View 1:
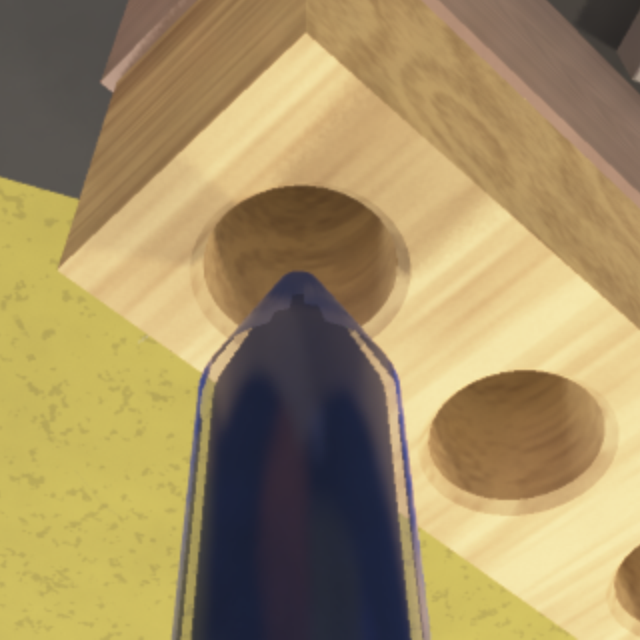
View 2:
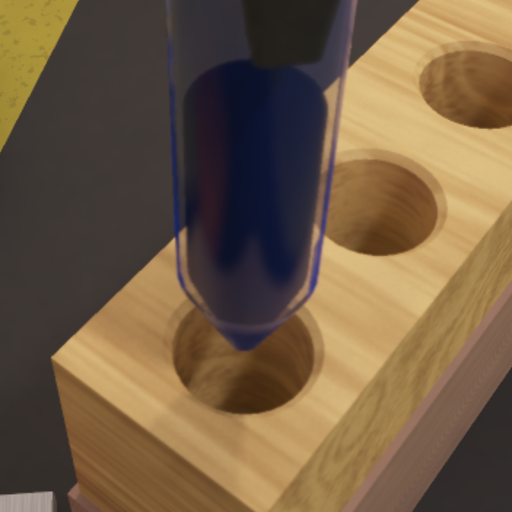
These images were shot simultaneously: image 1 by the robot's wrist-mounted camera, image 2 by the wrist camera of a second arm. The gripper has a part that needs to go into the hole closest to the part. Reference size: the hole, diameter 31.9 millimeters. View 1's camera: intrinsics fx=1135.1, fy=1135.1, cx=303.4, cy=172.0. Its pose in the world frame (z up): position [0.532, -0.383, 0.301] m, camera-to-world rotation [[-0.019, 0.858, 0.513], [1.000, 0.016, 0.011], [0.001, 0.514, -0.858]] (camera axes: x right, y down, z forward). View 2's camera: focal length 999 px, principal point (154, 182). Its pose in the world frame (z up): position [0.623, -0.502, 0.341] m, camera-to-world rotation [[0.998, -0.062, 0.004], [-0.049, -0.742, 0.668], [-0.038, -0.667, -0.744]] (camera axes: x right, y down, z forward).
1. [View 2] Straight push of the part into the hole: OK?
Yes. It's lined up and straight, so push it straight in.
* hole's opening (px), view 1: (300, 275)
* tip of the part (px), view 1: (298, 288)
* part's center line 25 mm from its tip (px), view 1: (299, 395)
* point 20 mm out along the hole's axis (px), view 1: (300, 355)
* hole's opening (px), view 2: (243, 345)
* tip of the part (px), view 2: (243, 337)
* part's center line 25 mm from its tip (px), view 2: (247, 267)
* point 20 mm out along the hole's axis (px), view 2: (245, 292)
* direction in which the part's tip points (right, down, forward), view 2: [0.04, 0.67, 0.74]
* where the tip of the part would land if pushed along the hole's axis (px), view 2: (243, 346)
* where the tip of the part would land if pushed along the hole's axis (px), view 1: (298, 275)
